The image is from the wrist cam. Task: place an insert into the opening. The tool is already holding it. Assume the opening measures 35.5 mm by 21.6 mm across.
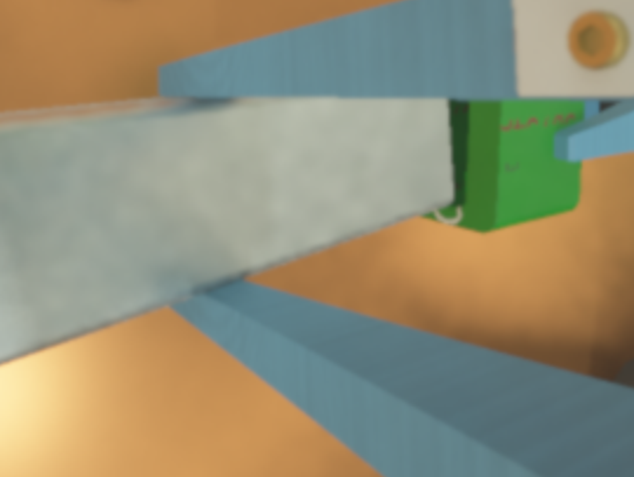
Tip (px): [414, 139]
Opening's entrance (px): [436, 147]
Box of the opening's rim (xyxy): [407, 88, 467, 210]
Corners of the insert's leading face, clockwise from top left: [377, 75], [445, 73], [454, 207], [385, 201]
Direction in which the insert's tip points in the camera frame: [0.69, -0.04, 0.73]
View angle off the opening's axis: 38°
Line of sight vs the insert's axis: 31°
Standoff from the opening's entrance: 35.4 mm
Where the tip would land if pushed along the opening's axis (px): [491, 130]
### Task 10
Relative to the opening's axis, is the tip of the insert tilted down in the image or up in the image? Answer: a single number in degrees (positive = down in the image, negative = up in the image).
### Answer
-3
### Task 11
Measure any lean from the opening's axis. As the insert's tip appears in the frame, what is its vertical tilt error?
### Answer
Tip tilted up
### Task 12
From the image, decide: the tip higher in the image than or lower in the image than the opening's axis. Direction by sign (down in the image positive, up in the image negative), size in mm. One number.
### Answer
-3.1
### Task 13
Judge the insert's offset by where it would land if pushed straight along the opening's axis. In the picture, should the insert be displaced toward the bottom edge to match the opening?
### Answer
Yes
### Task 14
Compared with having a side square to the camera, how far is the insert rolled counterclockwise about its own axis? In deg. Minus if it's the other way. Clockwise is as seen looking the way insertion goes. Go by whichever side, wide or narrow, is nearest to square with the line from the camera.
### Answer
-12
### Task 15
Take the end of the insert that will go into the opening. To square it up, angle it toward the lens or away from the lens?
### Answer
Toward the lens
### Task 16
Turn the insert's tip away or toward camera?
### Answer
toward
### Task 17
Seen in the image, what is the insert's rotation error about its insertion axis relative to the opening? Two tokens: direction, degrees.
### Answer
anticlockwise 6
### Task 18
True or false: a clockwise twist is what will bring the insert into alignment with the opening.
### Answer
True
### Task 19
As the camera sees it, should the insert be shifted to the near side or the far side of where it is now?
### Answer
the far side
